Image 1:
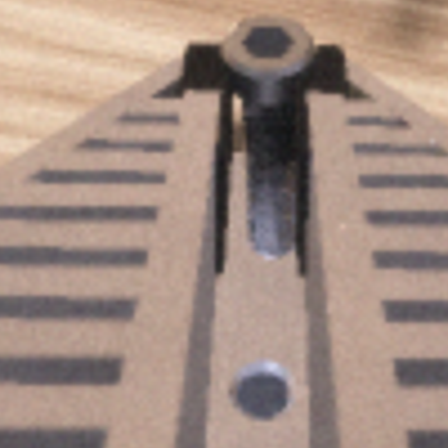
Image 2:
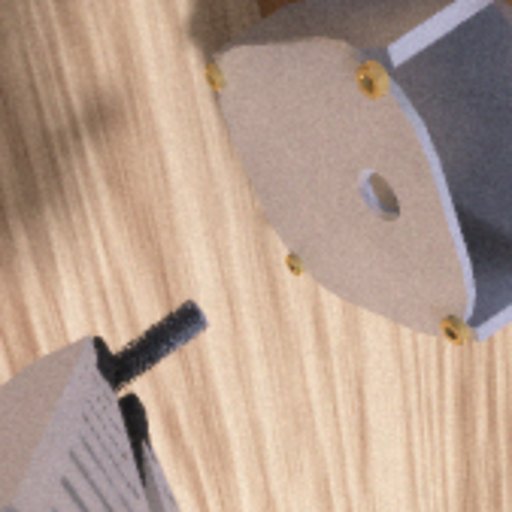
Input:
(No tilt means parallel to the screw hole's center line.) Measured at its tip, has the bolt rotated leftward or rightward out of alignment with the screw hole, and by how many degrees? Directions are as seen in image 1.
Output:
Rightward, 2.0°
